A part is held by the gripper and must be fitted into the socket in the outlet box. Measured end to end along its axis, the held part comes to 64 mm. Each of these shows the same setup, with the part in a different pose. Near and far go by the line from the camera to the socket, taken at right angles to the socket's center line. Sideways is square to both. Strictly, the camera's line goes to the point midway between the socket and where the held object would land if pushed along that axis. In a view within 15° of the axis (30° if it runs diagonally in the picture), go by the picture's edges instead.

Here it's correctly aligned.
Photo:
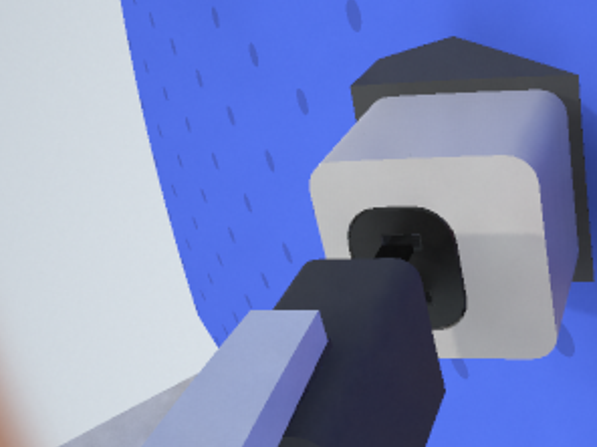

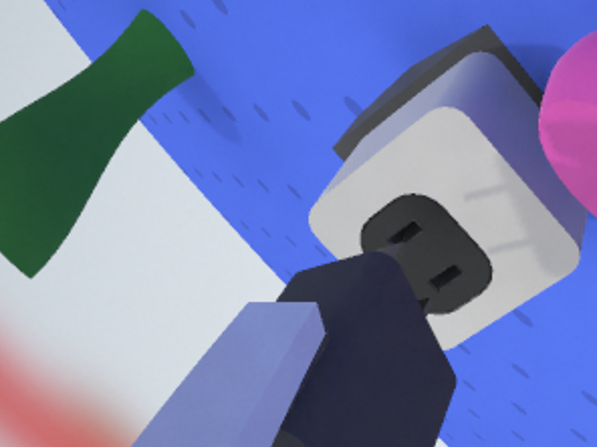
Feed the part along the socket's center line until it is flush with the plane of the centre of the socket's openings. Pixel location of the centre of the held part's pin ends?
[423, 235]

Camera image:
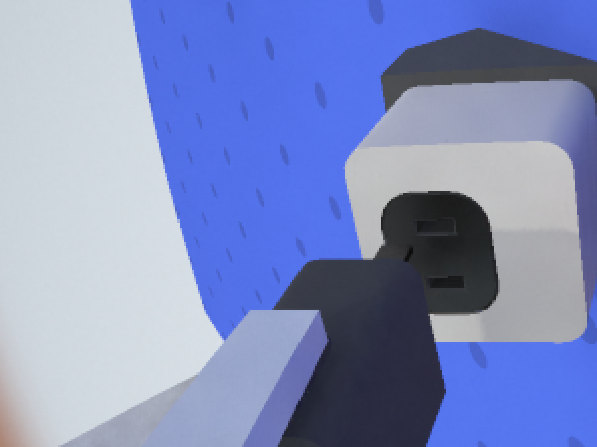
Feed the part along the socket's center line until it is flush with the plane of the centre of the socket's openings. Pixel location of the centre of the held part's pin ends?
[414, 257]

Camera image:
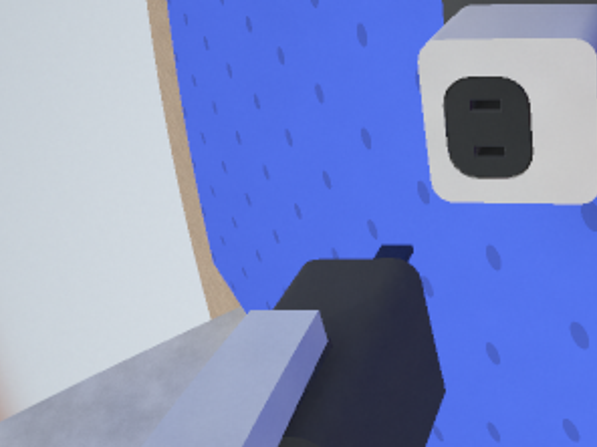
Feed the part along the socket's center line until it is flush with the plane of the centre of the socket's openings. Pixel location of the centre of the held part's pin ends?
[479, 141]

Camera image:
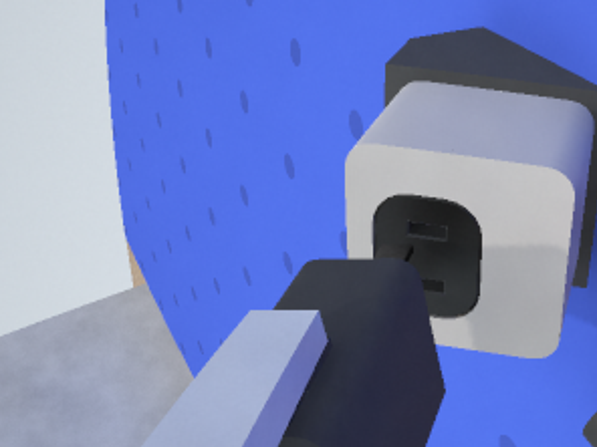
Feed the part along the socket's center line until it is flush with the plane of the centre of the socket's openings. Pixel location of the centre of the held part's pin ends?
[414, 257]

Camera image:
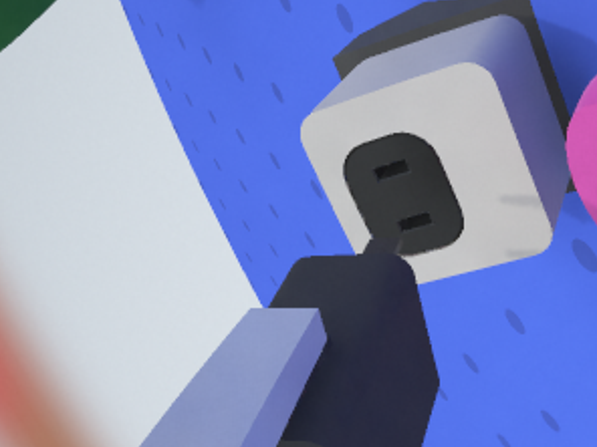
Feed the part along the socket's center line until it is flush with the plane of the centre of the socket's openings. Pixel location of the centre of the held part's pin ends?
[422, 215]

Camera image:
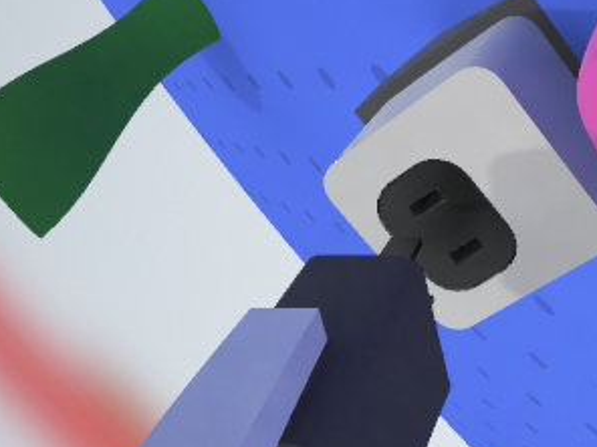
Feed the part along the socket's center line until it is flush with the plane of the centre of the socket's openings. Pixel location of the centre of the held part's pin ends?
[427, 243]

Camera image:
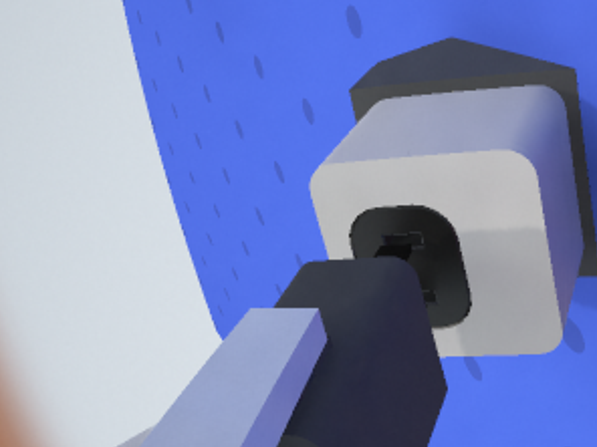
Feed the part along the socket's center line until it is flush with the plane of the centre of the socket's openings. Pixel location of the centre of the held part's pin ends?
[407, 270]
